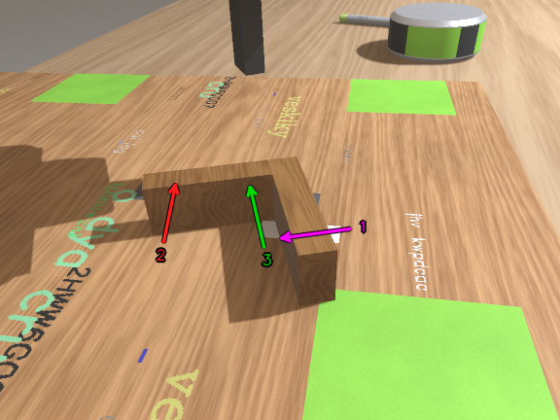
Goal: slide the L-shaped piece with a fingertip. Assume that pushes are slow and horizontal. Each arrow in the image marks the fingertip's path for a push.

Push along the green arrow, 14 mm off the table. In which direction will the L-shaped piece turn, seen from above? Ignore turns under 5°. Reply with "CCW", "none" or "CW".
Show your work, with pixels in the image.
The push goes from [264, 246] to [250, 187].
In the image, it goes mostly up.
The center of mass is at [257, 210].
The push's line passes through the center of mass.
Pushing up, through the center of mass, slides it with almost no turn.
Answer: none
